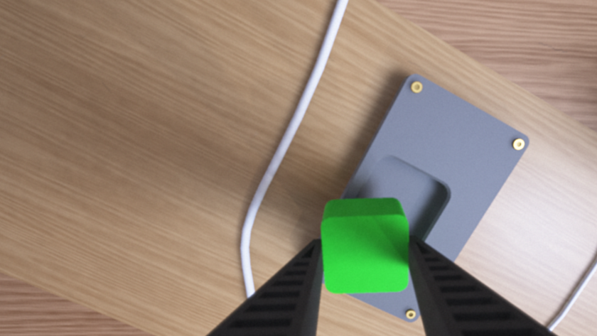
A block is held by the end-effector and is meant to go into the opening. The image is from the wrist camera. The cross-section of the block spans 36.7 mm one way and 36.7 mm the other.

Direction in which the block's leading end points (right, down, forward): [0.01, -0.29, 0.96]
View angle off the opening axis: 19.7°

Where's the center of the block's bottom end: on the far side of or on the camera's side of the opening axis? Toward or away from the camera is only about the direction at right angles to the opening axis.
Far side

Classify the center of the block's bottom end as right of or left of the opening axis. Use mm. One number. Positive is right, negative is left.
-21
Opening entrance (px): (398, 206)
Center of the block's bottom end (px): (363, 233)
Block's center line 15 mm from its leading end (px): (364, 247)
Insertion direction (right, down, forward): [-0.03, -0.24, 0.97]
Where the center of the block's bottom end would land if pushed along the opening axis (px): (362, 228)
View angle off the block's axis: 24.6°
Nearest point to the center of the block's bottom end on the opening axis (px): (401, 210)

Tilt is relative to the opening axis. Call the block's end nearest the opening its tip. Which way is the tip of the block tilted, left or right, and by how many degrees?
Right, 3.0 degrees

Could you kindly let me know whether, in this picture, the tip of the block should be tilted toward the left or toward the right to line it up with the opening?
The tip should be tilted toward the left.

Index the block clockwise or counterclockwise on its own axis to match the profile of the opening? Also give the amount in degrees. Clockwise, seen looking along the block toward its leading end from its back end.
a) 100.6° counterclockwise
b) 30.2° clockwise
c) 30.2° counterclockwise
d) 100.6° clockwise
b
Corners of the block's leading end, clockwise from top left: (324, 199), (401, 196), (401, 265), (328, 268)

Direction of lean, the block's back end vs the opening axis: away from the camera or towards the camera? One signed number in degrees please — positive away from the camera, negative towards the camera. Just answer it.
1.9
